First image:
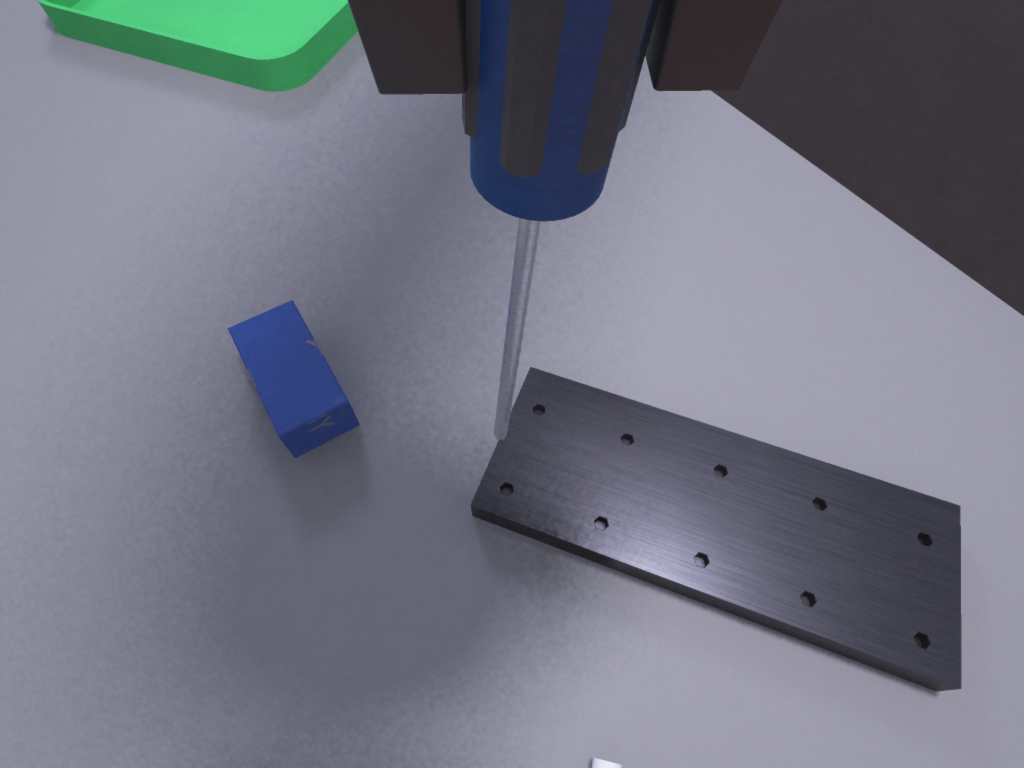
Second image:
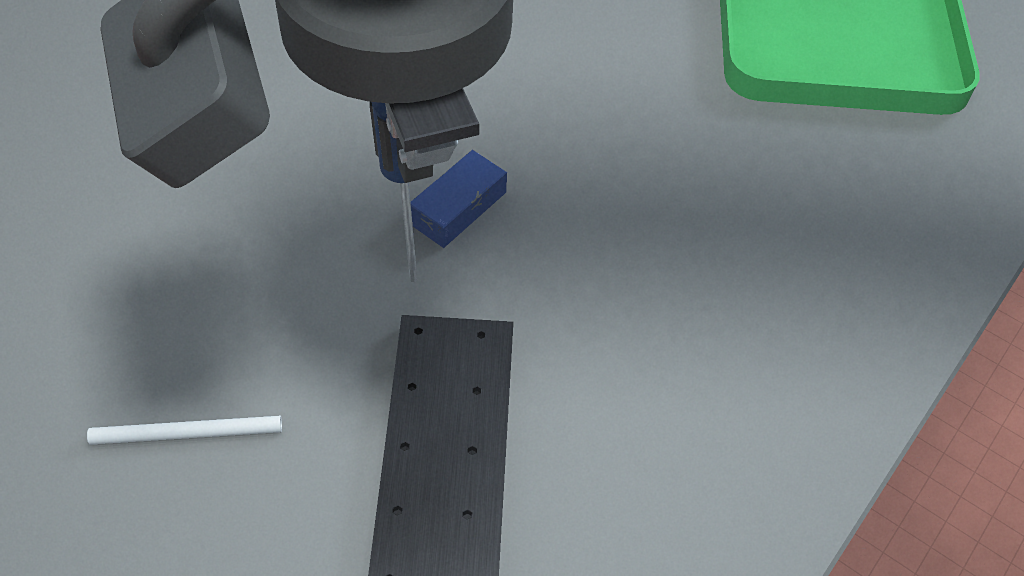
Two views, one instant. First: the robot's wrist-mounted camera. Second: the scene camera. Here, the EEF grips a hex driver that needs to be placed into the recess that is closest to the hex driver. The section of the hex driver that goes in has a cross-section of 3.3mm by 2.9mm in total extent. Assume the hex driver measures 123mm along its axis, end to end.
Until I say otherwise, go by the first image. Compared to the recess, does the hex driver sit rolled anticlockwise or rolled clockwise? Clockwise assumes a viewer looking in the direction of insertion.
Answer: anticlockwise

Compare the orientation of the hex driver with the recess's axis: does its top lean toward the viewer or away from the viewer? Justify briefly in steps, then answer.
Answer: Tip at x=500, y=434
50 mm back along its center line: x=516, y=319
If it were straight, that would be at x=496, y=310
The difference has a component of 8.5 px toward the viewer
At about 4.58 px/mm, that's 8.5 / 4.58 = 1.9 mm
Its top leans asin(1.9 / 50) = 2° that way, so its tip points away from the viewer
=> toward

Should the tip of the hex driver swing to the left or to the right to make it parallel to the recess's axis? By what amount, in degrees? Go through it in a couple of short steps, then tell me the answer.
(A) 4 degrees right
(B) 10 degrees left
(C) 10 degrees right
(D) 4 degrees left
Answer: Tip at x=500, y=434
50 mm back along its center line: x=516, y=319
If it were straight, that would be at x=496, y=310
The difference has a component of 19.8 px to the right
At about 5.72 px/mm, that's 19.8 / 5.72 = 3.5 mm
Its top leans asin(3.5 / 50) = 4° that way, so its tip points to the left
=> A
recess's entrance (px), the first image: x=506, y=488
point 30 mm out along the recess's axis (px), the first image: x=506, y=447
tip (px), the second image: x=413, y=279
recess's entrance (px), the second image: x=418, y=330
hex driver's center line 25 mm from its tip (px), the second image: x=410, y=248
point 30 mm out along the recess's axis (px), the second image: x=416, y=293
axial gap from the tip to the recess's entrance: 38.8 mm
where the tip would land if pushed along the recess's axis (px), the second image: x=416, y=328
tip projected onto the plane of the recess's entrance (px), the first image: x=501, y=490

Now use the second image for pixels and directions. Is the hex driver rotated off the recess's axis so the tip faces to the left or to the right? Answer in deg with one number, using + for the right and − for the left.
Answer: 1
